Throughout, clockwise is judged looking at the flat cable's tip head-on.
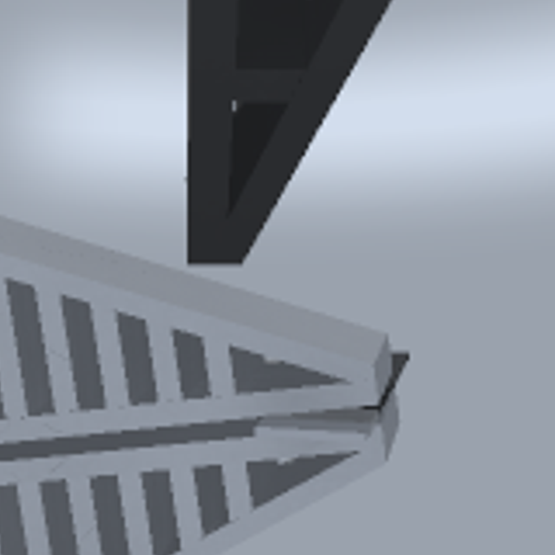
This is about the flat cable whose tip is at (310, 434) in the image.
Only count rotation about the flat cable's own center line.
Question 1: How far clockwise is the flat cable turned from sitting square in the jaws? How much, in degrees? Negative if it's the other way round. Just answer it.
8.4
